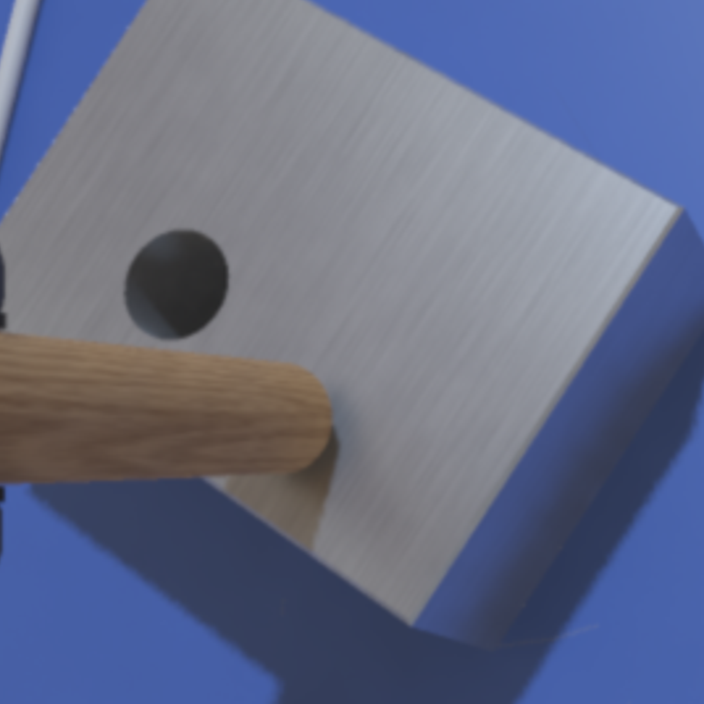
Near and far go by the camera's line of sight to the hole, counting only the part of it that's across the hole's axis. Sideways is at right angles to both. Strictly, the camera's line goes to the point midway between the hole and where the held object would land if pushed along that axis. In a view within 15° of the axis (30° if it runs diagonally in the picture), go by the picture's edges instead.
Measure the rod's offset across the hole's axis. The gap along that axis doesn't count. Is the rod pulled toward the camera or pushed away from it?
pulled
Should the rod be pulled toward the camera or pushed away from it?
pushed
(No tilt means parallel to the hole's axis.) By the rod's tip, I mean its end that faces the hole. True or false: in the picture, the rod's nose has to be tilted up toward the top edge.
False
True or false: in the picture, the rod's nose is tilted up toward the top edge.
True
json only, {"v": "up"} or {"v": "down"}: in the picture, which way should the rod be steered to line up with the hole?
{"v": "up"}
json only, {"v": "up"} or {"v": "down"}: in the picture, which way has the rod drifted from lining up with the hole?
{"v": "down"}
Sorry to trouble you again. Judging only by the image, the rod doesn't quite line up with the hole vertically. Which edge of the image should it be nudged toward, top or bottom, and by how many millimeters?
Top, 7.9 mm
